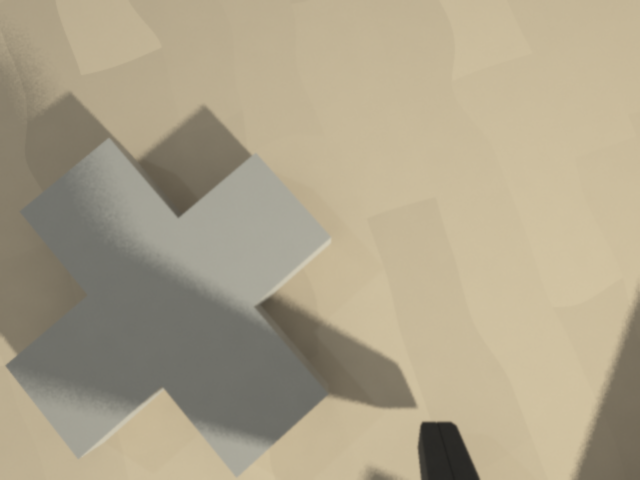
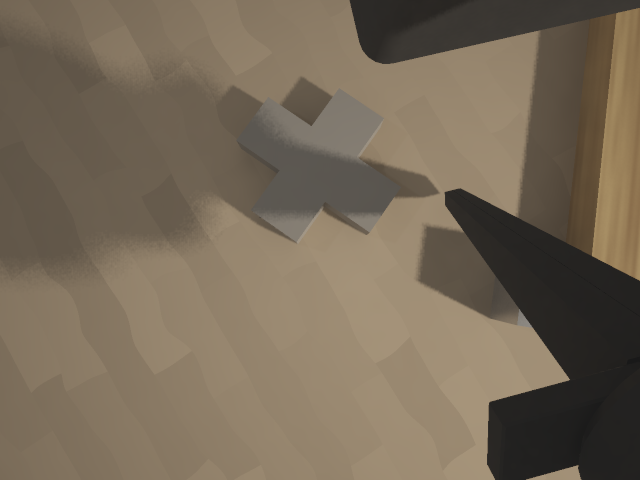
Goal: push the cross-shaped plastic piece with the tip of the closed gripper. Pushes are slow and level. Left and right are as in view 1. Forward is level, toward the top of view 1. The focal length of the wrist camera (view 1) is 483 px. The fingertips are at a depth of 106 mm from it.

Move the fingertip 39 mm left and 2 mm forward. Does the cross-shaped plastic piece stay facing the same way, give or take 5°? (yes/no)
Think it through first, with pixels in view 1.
The push goes from (435, 430) to (256, 422).
In view 1, it goes mostly left.
The center of mass is at (178, 300).
The push's line passes below the center of mass.
Pushing left, below the center of mass, turns it clockwise.
Answer: no
